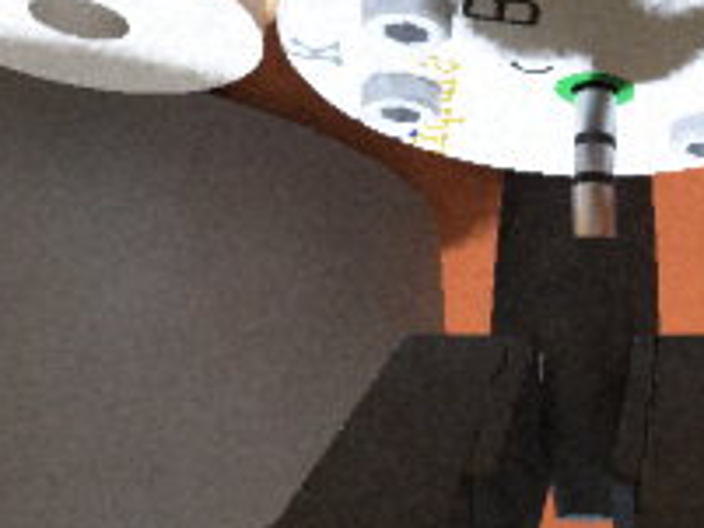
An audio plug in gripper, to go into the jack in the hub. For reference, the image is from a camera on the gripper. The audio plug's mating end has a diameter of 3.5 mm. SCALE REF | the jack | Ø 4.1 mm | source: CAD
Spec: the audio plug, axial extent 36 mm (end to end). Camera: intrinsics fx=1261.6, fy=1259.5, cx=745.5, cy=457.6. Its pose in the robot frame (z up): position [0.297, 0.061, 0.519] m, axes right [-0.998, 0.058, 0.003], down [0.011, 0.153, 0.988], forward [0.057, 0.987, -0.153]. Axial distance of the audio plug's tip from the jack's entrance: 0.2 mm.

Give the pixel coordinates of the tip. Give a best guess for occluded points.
(596, 92)

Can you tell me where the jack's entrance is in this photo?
(594, 90)

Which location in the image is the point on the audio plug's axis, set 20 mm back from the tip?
(591, 321)

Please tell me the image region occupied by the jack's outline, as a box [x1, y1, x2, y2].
[570, 79, 619, 101]

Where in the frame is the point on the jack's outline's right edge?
(619, 91)

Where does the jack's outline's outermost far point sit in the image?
(594, 101)

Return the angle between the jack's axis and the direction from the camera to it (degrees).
65°

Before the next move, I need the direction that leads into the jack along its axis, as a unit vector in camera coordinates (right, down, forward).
[0.00, -0.99, 0.15]

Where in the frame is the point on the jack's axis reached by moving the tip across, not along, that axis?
(594, 92)

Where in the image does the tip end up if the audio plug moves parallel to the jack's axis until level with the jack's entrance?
(596, 90)

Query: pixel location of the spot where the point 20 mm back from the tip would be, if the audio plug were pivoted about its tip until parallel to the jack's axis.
(592, 321)

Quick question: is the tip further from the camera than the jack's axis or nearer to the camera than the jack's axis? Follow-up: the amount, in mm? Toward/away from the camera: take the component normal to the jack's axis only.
0 mm

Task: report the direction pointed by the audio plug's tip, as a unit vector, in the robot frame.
[0.00, 0.00, -1.00]

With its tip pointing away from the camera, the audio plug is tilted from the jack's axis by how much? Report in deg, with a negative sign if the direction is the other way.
0

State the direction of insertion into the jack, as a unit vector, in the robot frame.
[0.00, 0.00, -1.00]

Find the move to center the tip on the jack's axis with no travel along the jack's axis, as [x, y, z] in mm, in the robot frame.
[0.1, 0.0, 0.0]

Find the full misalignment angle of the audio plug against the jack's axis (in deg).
0°
